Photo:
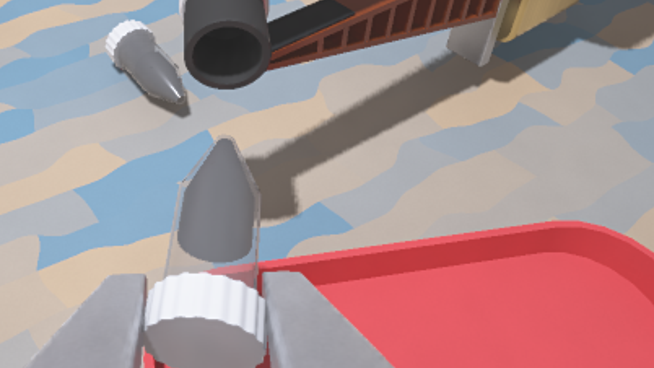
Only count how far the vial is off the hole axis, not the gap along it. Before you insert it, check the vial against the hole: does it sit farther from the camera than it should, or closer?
Farther

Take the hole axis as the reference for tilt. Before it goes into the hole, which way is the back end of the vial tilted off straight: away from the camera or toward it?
The back end is tilted 3.4° away from the camera.

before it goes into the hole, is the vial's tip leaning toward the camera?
yes

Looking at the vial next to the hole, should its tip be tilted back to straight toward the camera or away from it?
Its tip should be tilted back away from the camera.

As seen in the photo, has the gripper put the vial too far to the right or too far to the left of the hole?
It has put it too far to the left.

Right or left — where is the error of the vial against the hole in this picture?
Left

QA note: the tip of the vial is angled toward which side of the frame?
Right
